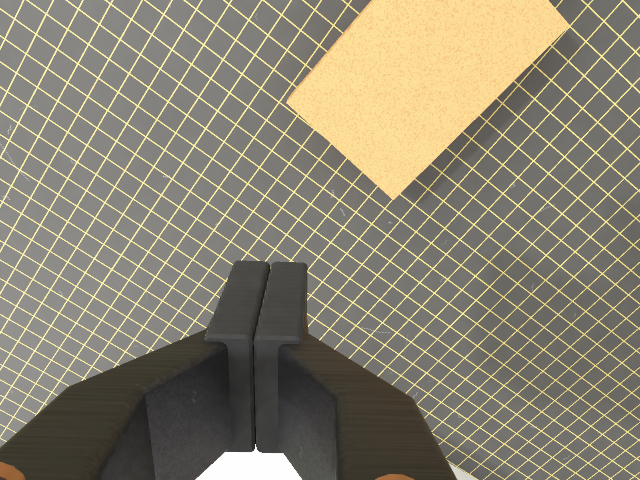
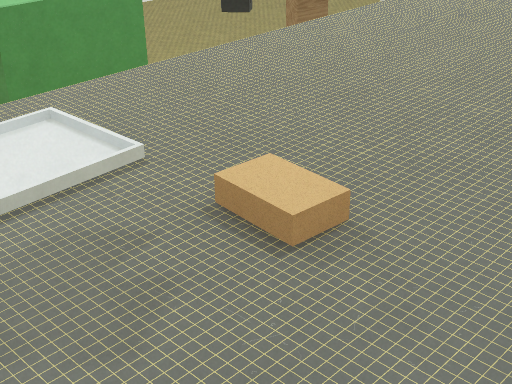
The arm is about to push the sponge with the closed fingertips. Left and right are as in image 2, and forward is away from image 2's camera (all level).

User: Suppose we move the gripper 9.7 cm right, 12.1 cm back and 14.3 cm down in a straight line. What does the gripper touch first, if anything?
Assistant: Nothing
